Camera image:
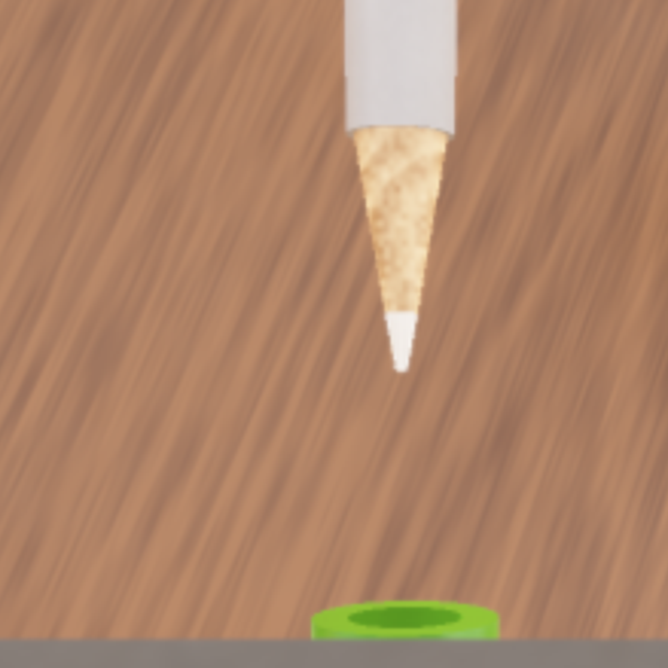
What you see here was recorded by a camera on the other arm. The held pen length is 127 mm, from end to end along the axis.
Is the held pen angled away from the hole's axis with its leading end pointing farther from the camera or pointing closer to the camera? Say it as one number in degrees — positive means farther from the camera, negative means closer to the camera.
-2
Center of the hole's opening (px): [405, 617]
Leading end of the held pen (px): [401, 370]
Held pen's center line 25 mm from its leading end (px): [400, 63]
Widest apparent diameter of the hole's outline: 115 px
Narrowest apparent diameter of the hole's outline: 21 px
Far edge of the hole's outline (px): [405, 606]
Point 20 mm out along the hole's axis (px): [400, 394]
